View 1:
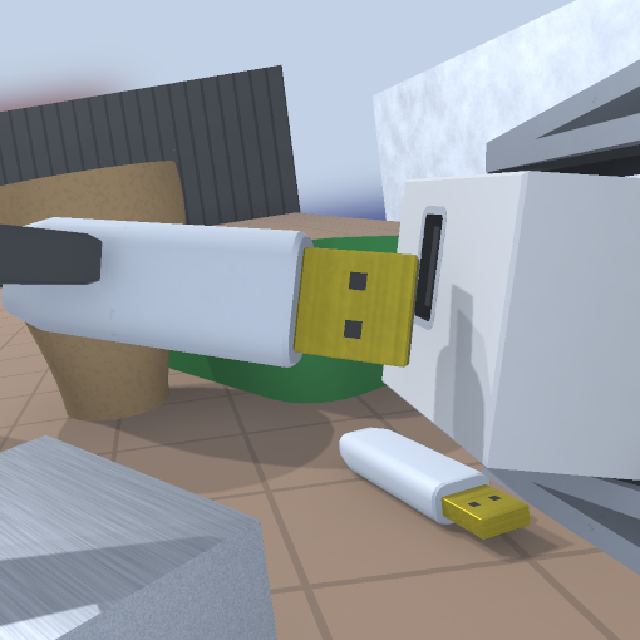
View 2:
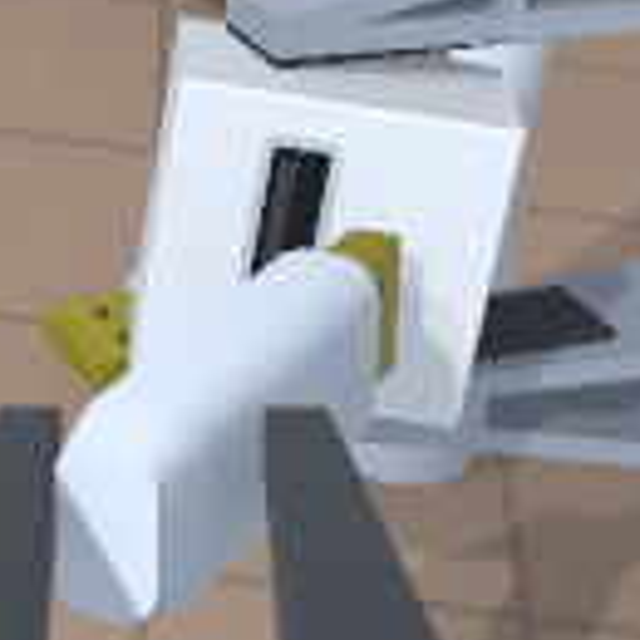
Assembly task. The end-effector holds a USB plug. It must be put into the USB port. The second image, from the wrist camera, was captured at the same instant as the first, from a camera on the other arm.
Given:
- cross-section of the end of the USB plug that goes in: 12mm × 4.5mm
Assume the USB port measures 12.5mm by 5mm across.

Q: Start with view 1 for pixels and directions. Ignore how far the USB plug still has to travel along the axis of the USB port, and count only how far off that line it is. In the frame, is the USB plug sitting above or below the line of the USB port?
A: Below

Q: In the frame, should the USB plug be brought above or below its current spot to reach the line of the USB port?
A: Above

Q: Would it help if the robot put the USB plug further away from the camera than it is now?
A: Yes

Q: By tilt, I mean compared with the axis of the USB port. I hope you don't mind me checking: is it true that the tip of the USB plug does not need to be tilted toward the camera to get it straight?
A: Yes
